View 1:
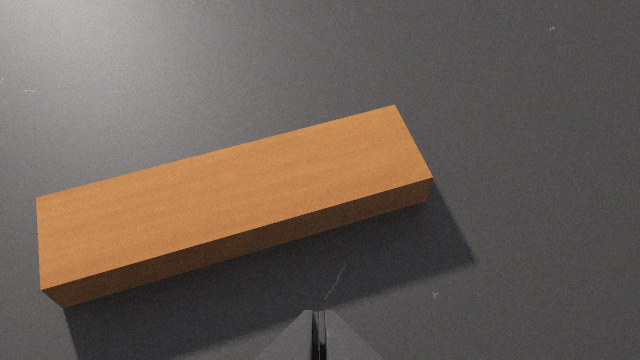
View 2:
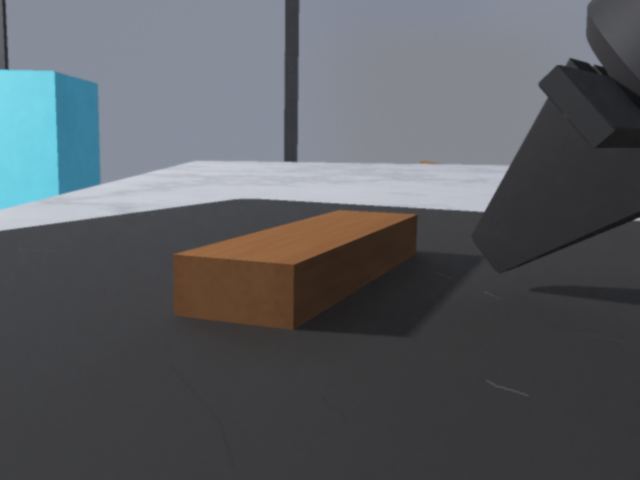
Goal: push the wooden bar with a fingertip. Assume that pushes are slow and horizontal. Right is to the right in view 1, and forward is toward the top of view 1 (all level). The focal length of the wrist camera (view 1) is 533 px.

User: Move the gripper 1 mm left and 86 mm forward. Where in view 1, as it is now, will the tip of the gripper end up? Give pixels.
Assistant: [315, 102]

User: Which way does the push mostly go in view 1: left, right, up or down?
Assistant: up

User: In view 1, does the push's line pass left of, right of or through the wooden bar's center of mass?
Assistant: Right of it

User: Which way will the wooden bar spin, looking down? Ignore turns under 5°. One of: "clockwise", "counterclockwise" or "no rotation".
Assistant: counterclockwise

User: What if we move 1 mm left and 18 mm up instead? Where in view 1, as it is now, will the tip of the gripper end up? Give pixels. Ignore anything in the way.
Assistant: [314, 311]
